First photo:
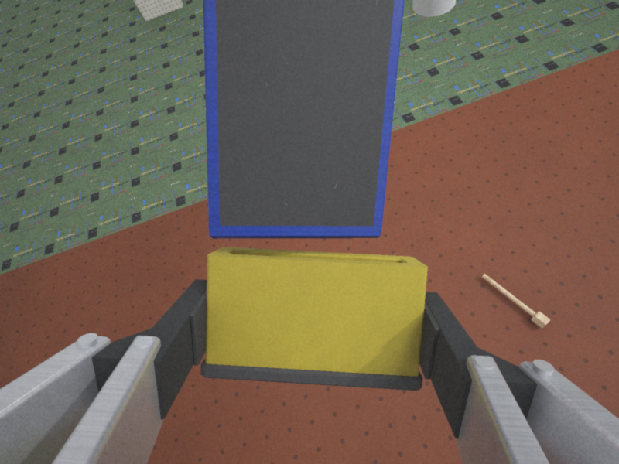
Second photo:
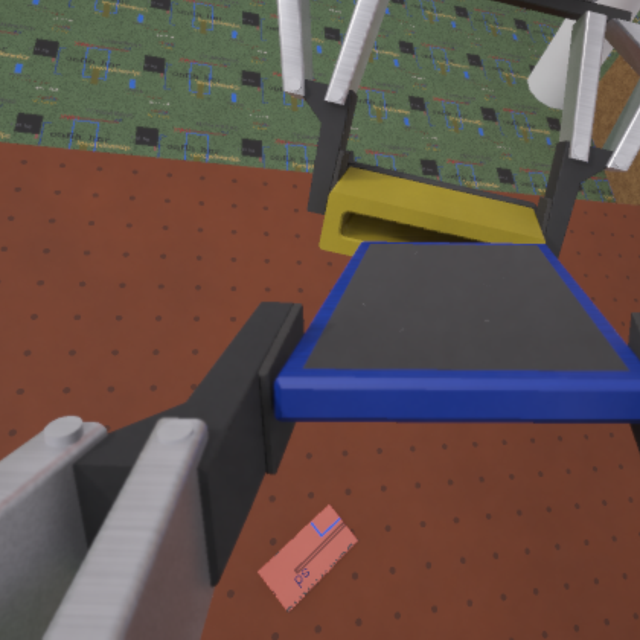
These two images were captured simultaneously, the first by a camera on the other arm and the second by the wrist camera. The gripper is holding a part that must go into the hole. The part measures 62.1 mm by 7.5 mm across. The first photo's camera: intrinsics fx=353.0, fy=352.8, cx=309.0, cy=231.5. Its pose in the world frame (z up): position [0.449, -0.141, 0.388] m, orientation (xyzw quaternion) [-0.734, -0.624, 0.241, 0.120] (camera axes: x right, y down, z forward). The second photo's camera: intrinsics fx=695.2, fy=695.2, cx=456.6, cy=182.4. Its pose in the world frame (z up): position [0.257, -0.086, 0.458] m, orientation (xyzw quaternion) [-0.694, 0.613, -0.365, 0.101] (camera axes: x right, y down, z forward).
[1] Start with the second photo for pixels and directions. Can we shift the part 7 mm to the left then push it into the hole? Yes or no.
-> No. Swing the part's tail end 8° away from the viewer, pivoting on its tip. Roll it 12° clockwise, as seen from its tail end. Then make that move, and guide it straight in.
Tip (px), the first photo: (297, 236)
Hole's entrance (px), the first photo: (316, 256)
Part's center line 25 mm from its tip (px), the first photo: (300, 167)
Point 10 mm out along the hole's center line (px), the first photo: (318, 229)
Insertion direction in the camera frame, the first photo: [-0.05, 0.99, 0.10]
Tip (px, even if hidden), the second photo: (453, 252)
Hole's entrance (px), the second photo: (432, 244)
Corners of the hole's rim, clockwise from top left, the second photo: (344, 211), (525, 252), (518, 276), (339, 236)
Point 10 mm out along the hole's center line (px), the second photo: (431, 254)
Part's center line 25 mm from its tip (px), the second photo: (455, 269)
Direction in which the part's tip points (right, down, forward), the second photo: [-0.02, -0.10, 0.99]
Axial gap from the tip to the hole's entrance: 7 mm
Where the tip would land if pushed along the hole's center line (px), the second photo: (453, 246)
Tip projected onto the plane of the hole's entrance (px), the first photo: (296, 255)
